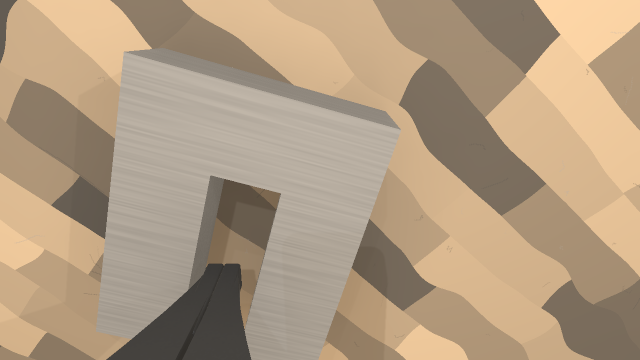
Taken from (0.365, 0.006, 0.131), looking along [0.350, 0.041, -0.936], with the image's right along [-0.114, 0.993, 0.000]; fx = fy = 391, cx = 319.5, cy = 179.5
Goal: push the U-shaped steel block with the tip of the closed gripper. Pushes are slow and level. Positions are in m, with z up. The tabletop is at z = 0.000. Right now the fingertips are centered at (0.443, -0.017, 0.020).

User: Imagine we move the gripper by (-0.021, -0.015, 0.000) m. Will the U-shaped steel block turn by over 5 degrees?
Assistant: Yes
